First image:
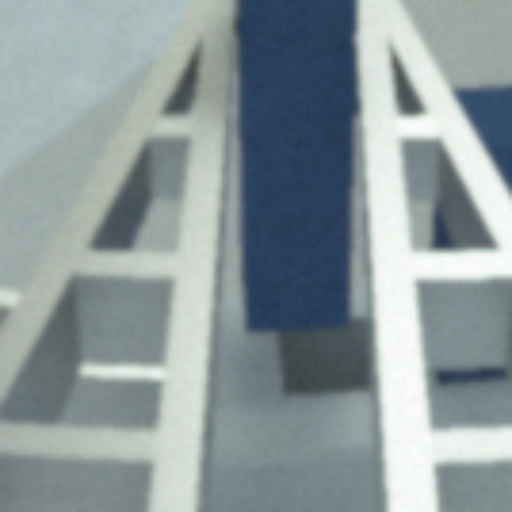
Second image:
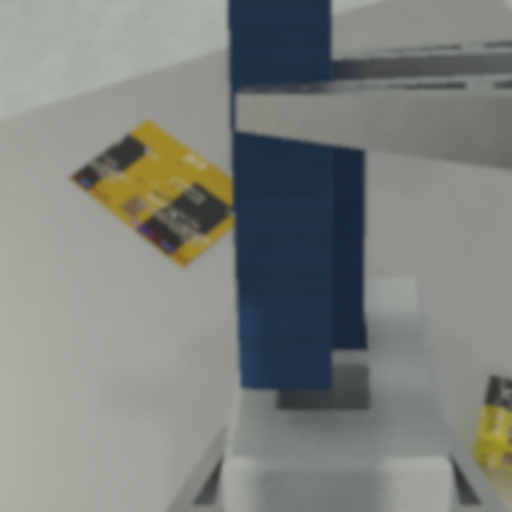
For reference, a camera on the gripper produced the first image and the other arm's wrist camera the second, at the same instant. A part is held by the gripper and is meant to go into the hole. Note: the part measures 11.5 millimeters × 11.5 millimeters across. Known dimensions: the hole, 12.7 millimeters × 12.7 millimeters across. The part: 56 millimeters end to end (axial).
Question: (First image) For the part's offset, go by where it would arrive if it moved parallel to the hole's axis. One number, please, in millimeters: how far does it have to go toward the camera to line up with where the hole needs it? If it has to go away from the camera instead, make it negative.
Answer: +4.1 mm
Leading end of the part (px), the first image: (293, 300)
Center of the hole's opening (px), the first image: (335, 355)
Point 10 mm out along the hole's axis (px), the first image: (337, 291)
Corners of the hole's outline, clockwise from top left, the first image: (275, 322), (384, 315), (399, 388), (284, 396)
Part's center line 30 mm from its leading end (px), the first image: (294, 88)
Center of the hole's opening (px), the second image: (323, 386)
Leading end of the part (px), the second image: (287, 369)
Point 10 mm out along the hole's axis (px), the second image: (323, 321)
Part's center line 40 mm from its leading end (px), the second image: (282, 71)
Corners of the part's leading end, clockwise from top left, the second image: (250, 350), (329, 351), (328, 390), (243, 389)
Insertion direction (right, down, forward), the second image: [0.00, 0.96, 0.26]
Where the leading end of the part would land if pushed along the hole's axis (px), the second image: (288, 402)
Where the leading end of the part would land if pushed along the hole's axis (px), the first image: (293, 331)
